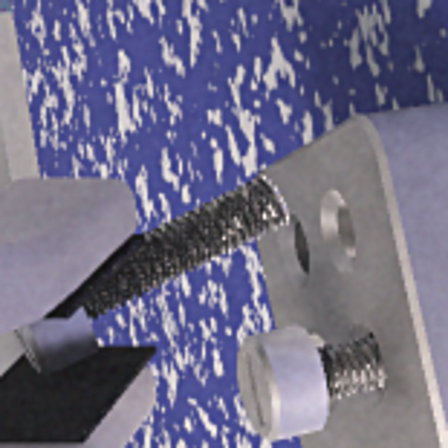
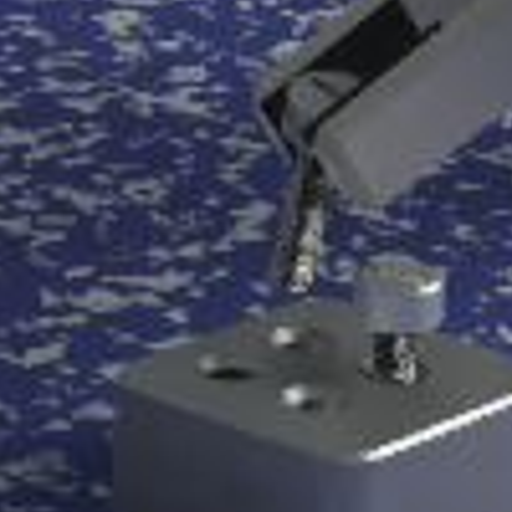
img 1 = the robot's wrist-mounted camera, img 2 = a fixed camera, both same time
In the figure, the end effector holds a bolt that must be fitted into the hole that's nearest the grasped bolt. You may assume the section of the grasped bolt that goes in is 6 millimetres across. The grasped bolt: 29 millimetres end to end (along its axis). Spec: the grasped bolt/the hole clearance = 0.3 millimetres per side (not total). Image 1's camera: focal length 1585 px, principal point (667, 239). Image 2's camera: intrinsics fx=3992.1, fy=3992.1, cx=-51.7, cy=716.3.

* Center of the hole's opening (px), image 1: (337, 231)
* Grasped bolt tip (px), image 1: (274, 199)
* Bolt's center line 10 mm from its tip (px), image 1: (188, 241)
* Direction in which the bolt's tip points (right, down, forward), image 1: [0.78, -0.45, 0.44]
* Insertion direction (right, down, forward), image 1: [0.82, -0.17, 0.54]
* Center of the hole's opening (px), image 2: (305, 339)
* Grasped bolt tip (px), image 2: (290, 278)
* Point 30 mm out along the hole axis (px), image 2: (317, 116)
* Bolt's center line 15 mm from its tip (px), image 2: (313, 183)
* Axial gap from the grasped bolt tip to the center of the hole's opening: 6.7 mm
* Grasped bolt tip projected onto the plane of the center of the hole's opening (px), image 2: (288, 327)
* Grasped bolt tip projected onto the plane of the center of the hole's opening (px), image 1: (334, 189)
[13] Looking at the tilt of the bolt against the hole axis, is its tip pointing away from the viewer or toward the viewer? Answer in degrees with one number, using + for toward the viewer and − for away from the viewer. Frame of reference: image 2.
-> -15
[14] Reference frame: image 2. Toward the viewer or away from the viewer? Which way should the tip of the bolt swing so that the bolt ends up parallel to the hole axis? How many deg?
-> Toward, 15°
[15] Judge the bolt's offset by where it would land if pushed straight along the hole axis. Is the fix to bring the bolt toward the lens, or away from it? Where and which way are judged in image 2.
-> Toward the lens, 4.2 mm.
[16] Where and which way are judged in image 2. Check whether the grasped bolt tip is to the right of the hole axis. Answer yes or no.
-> No
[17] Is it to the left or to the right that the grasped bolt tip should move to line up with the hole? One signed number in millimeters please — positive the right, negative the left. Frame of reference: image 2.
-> 2.3
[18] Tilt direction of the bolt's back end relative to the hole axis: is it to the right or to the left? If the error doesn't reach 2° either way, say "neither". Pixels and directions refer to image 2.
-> Right
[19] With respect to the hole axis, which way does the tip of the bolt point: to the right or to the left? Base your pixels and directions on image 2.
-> Left
